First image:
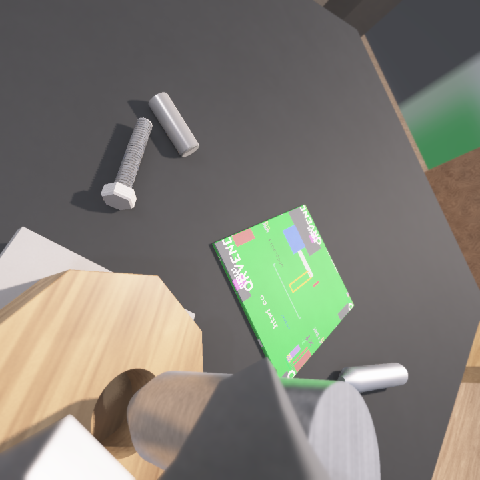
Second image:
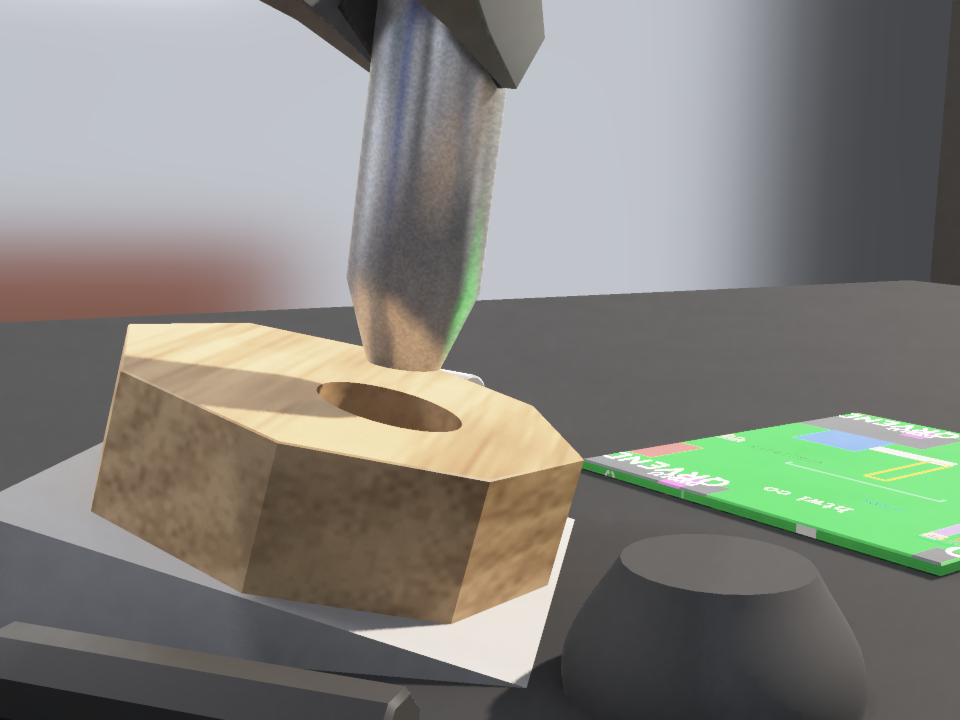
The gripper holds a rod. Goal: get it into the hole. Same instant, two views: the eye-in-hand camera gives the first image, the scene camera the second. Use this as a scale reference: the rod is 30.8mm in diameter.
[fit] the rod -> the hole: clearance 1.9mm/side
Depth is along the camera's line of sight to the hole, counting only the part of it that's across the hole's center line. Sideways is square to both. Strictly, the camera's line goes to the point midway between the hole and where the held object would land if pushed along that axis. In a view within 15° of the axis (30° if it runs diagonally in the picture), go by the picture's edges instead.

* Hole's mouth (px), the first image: [130, 411]
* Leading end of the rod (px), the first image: [146, 408]
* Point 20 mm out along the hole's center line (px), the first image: [158, 418]
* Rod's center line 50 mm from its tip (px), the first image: [223, 428]
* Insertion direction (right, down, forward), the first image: [-0.78, 0.20, 0.60]
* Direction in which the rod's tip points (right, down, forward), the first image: [-0.69, 0.27, 0.67]
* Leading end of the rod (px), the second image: [403, 363]
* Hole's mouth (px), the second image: [389, 406]
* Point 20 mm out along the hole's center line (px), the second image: [411, 323]
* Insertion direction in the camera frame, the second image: [-0.26, 0.95, 0.19]
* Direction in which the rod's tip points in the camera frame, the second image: [-0.13, 0.98, 0.17]
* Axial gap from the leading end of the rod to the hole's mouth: 10.0 mm
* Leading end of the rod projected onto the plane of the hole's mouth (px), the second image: [393, 404]
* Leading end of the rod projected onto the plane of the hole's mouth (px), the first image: [133, 405]
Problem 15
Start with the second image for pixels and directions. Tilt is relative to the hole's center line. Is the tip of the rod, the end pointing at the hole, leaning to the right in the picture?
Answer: Yes
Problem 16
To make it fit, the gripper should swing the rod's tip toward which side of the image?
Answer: Left
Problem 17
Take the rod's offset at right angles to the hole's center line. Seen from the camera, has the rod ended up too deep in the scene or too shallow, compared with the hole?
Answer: Too deep
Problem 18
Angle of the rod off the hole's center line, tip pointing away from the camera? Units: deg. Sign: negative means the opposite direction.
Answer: -1.5
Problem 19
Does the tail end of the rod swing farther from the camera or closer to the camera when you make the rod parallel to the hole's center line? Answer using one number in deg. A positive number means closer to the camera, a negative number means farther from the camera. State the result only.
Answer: 1.5
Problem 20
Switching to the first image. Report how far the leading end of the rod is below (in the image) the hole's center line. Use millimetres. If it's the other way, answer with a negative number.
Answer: -2.3
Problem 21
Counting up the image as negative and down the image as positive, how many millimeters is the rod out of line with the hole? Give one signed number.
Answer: -2.3 mm
